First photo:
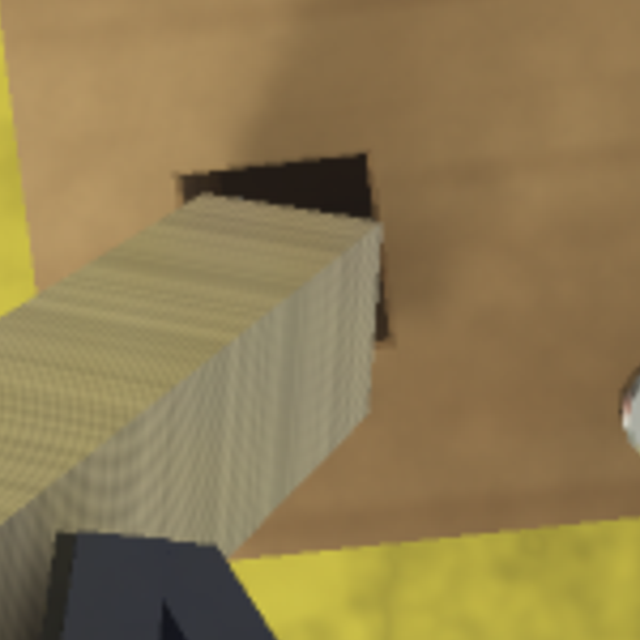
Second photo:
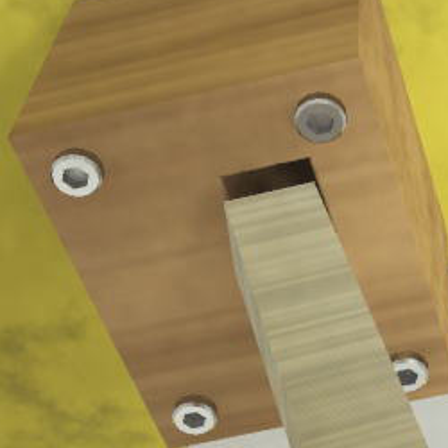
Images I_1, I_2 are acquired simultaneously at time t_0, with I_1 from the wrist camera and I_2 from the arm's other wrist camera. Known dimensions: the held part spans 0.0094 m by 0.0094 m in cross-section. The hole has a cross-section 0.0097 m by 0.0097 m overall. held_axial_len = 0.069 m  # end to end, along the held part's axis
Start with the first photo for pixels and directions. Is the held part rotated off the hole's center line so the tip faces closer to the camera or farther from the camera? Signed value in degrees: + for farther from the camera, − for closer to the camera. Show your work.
Tip at (284, 302)
30 mm back along its center line: (71, 471)
If it were straight, that would be at (279, 550)
The difference has a component of 56.9 px closer to the camera
At about 24.99 px/mm, that's 56.9 / 24.99 = 2.3 mm
Its tail end leans asin(2.3 / 30) = 4° that way, so its tip points farther from the camera
Answer: +4
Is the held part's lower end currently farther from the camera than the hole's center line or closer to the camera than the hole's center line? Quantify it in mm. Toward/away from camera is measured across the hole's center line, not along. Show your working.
The first photo: tip at (284, 302), hole at (285, 259)
The second photo: tip at (273, 227), hole at (278, 205)
Let g be the gap along the axis, d the offset away from the first photo's camera, and s the offset to the right in the first photo
s ≈ 0.0 mm
In the first photo it looks 2.1 mm out along the axis: 0.3 g + 0.95 d = 2.1
In the second photo it looks 2.3 mm out along the axis: 0.58 g - 0.79 d + 0.2 s = 2.3
Solving: g = 4.9 mm, d = 0.7 mm
Answer: farther, 0.7 mm
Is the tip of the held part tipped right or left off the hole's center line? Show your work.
Tip at (284, 302)
30 mm back along its center line: (71, 471)
If it were straight, that would be at (279, 550)
The difference has a component of 211.2 px left
At about 25.1 px/mm, that's 211.2 / 25.1 = 8.4 mm
Its tail end leans asin(8.4 / 30) = 16° that way, so its tip points right
Answer: right
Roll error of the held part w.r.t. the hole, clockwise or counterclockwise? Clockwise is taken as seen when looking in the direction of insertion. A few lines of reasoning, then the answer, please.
Across its tip, its midline runs from (277, 397) to (291, 207)
Matched to the hole, that would run from (295, 398) to (273, 206)
So it's rolled about 11° clockwise
Answer: clockwise
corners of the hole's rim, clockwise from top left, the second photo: (220, 178), (308, 159), (334, 230), (249, 249)
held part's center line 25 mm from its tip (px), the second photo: (337, 398)
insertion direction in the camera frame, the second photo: [-0.04, -0.55, 0.84]
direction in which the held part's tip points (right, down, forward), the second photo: [-0.32, -0.56, 0.76]
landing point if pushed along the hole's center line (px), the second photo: (277, 200)
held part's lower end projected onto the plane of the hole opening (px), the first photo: (285, 271)
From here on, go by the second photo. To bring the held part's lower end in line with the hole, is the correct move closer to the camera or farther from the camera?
farther
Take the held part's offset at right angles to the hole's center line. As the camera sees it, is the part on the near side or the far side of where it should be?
the near side
